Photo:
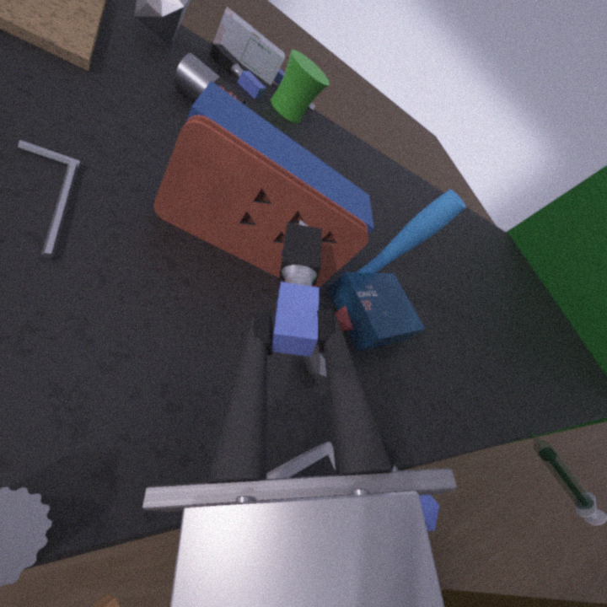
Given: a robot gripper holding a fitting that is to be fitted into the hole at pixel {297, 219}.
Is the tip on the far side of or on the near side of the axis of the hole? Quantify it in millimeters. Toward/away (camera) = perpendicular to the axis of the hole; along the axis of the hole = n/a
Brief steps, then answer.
Tip at [303, 227], hole at [297, 219]
Gap along the axis ≈ 27.8 mm
Pushed straight in, it lands at [305, 200]
Its miss has a component of 20.1 px to the near side
Scale that way ≈ 1.32 px/mm
Offset = 20.1 / 1.32 = 15.2 mm
Answer: 15.2 mm to the near side
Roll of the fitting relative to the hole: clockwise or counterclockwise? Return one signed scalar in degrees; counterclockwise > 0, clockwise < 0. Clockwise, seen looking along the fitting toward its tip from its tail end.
25
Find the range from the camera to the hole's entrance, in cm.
22.2 cm
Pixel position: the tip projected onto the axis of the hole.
[294, 246]
